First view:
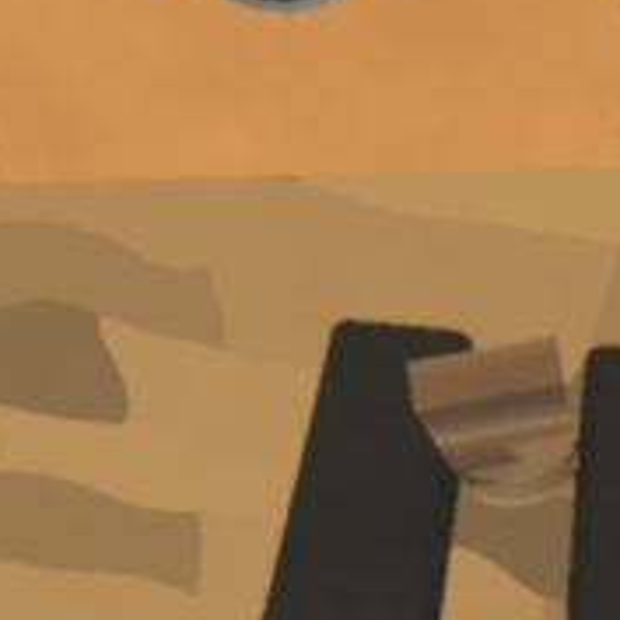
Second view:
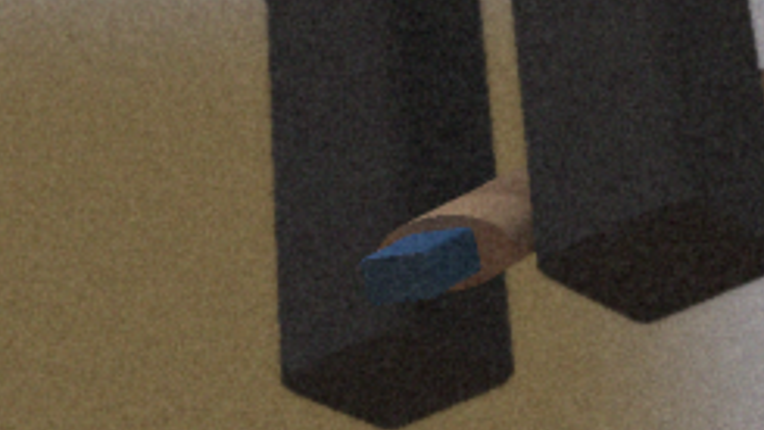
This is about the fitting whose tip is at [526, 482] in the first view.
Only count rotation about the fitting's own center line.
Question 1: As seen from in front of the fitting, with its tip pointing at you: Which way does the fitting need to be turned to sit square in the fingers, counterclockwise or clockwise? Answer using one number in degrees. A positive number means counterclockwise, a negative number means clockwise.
+15
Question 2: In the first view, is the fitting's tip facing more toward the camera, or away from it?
away
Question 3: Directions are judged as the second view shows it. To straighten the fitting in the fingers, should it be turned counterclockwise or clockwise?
counterclockwise
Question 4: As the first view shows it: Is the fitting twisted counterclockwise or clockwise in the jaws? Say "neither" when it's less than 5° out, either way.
counterclockwise
